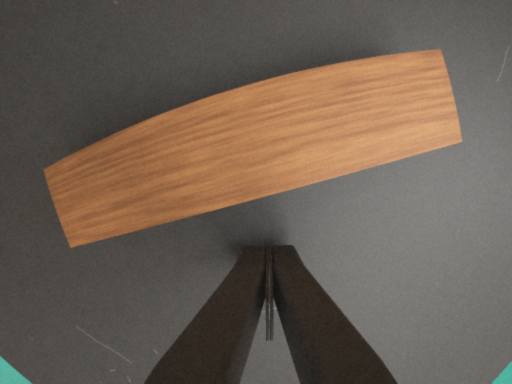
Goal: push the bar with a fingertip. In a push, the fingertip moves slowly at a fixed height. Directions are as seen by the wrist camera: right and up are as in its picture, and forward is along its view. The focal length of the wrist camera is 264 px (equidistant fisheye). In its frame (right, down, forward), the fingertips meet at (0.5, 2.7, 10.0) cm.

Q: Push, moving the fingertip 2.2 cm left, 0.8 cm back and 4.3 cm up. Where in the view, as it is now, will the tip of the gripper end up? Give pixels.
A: (207, 147)

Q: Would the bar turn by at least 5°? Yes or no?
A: Yes

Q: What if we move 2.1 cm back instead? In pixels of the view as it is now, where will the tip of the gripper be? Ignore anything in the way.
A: (272, 278)
